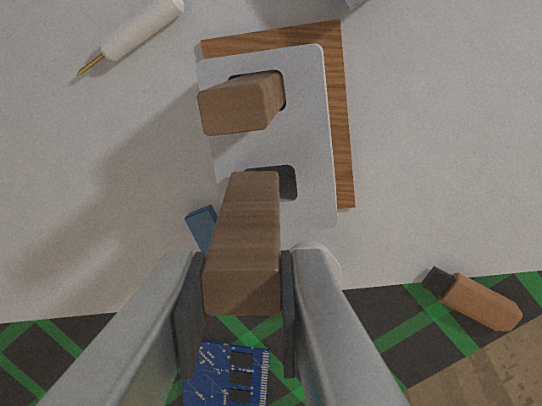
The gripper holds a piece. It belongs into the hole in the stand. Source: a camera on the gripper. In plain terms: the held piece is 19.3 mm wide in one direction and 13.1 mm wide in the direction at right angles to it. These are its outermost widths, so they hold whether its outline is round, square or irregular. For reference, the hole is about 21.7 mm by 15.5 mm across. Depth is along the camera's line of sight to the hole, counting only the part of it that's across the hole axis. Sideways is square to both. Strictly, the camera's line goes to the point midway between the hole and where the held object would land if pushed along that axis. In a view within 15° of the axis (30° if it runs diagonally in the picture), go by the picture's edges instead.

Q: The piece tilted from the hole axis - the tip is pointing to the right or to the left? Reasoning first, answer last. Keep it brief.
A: Tip at (255, 186)
50 mm back along its center line: (248, 241)
If it were straight, that would be at (229, 236)
The difference has a component of 19.0 px to the right
At about 3.35 px/mm, that's 19.0 / 3.35 = 5.7 mm
Its back end leans asin(5.7 / 50) = 7° that way, so its tip points to the left
Answer: Left

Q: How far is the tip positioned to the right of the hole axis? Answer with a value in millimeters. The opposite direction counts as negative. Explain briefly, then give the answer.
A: Tip at (255, 186), hole at (269, 185)
Gap along the axis ≈ 1.3 mm
Pushed straight in, it lands at (255, 185)
Its miss has a component of 12.6 px to the left
Scale that way ≈ 2.47 px/mm
Offset = 12.6 / 2.47 = 5.1 mm
Answer: -5.1

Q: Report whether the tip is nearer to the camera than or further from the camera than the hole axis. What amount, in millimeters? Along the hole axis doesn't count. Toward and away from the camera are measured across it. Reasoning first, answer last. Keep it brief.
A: Tip at (255, 186), hole at (269, 185)
Gap along the axis ≈ 1.3 mm
Pushed straight in, it lands at (255, 185)
Its miss has a component of 6.3 px further from the camera
Scale that way ≈ 2.33 px/mm
Offset = 6.3 / 2.33 = 2.7 mm
Answer: 2.7 mm further

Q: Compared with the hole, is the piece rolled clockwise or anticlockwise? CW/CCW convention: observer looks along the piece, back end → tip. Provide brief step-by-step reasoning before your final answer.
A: Across its tip, its midline runs from (231, 186) to (279, 185)
Matched to the hole, that would run from (231, 189) to (278, 183)
So it's rolled about 7° clockwise
Answer: Clockwise

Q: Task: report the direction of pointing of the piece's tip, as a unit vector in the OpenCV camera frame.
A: [0.01, -0.36, 0.93]

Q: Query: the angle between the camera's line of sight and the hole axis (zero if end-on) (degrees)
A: 19

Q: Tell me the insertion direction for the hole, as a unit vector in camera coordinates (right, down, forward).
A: [0.12, -0.34, 0.93]

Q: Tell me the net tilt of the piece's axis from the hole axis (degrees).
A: 7
